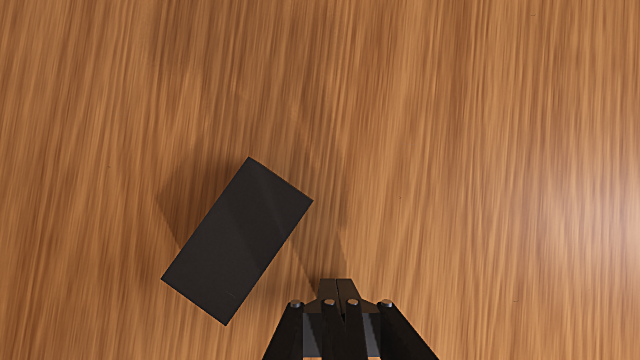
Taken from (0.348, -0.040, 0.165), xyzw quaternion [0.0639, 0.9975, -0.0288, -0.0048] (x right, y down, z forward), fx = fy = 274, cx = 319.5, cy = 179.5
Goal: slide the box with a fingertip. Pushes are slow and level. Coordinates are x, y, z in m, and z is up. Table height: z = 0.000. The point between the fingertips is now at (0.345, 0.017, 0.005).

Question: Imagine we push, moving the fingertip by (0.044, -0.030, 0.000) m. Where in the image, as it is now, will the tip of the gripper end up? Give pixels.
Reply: (254, 251)

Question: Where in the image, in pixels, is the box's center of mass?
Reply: (244, 235)

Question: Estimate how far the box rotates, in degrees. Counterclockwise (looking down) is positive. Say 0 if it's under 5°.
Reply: -30
